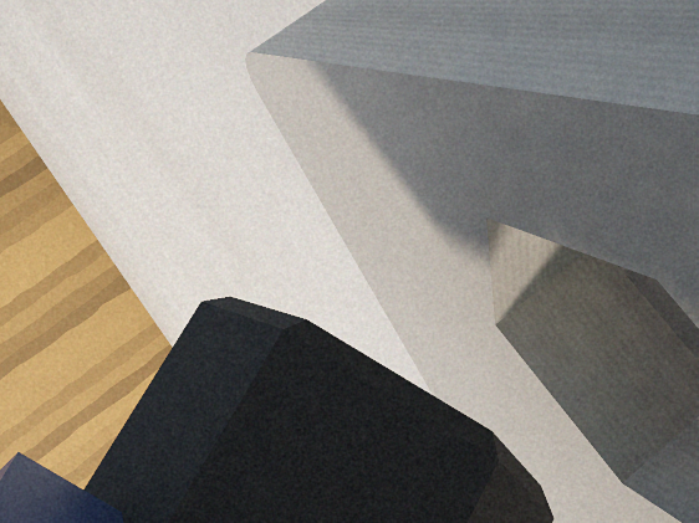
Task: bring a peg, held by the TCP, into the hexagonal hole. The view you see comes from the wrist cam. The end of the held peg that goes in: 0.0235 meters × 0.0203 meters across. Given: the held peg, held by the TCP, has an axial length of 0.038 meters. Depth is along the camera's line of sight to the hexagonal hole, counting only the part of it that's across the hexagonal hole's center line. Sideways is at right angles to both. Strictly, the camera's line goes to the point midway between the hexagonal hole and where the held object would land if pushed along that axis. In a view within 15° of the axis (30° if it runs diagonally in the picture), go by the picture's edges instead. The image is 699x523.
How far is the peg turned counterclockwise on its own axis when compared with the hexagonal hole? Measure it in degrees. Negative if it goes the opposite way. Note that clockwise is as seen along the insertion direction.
6
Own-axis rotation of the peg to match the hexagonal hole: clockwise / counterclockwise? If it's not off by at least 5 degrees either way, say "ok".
clockwise
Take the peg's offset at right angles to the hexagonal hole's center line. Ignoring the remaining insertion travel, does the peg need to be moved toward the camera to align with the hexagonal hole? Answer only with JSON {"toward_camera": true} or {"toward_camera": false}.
{"toward_camera": true}
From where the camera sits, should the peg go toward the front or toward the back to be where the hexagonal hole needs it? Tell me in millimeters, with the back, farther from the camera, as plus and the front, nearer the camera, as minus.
-2.1 mm
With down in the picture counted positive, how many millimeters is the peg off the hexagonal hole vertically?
-9.2 mm
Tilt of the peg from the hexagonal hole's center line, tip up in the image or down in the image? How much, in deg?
up, 21 degrees
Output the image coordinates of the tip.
[379, 386]
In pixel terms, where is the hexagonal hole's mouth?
[636, 400]
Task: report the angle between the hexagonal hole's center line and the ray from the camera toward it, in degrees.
69 degrees
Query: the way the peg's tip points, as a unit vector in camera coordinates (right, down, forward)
[0.53, -0.82, 0.23]
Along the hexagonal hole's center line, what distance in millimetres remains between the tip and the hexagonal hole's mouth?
10.4 mm
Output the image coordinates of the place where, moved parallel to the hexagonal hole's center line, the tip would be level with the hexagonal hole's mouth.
[509, 283]
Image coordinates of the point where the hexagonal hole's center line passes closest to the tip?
[496, 519]
